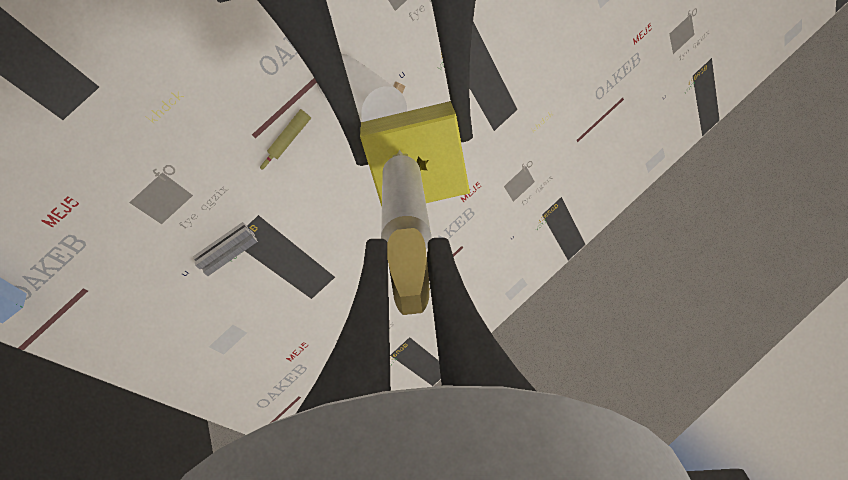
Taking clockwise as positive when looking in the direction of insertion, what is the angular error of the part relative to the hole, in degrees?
7°
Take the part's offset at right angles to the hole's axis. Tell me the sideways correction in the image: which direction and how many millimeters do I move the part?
Right, 7 mm
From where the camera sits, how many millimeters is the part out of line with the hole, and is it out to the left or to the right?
7 mm, to the left
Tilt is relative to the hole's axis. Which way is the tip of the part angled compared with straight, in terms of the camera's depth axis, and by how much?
Toward the camera, 2°
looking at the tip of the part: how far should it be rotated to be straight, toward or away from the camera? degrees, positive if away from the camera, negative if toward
+2°
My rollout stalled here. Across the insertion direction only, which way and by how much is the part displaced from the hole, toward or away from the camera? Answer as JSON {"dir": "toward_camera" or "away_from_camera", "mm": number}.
{"dir": "toward_camera", "mm": 6}
